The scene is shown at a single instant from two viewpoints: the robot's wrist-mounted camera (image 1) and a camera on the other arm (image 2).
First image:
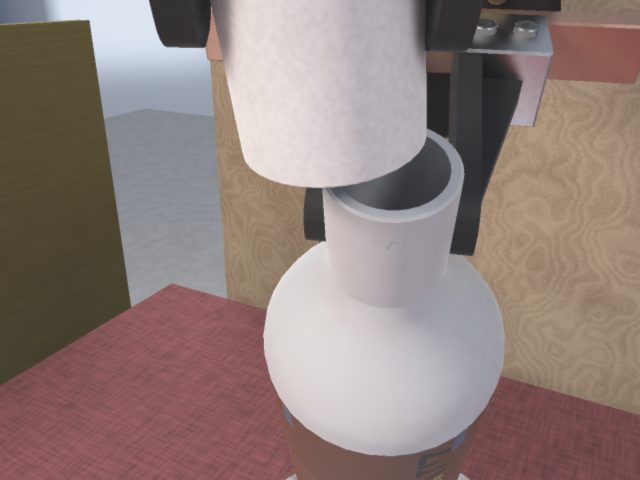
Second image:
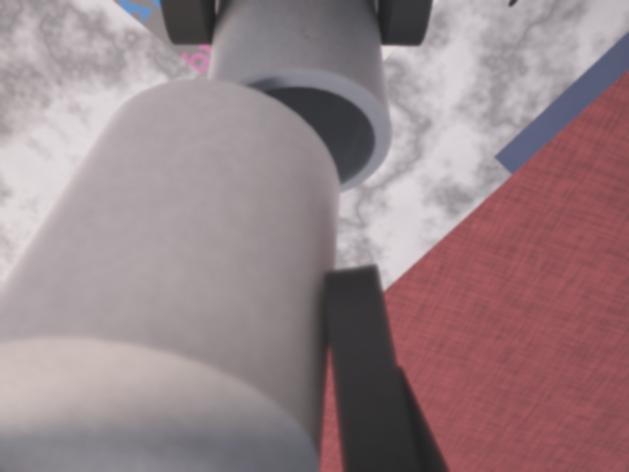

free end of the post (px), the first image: (392, 166)
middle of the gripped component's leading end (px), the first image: (333, 139)
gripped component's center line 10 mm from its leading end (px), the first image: (325, 62)
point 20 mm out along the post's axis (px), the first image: (400, 28)
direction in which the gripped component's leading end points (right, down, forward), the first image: [0.11, 0.79, 0.60]
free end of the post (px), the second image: (297, 146)
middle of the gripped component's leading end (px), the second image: (219, 188)
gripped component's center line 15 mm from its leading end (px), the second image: (179, 310)
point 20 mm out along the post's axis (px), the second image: (298, 334)
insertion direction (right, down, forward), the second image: [-0.02, -0.83, 0.56]
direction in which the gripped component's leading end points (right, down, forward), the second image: [0.08, -0.67, 0.74]
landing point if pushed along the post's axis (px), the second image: (222, 151)
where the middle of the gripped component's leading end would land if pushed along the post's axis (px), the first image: (334, 166)
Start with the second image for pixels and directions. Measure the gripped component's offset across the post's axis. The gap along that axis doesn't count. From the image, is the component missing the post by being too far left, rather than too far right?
Yes
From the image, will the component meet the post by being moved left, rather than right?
No
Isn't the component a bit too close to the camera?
No
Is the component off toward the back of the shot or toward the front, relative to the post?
Toward the back
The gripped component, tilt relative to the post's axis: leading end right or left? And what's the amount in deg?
7° right
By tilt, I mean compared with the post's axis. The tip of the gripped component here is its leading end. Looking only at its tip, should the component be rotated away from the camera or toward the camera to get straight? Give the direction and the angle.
Toward the camera, 13°
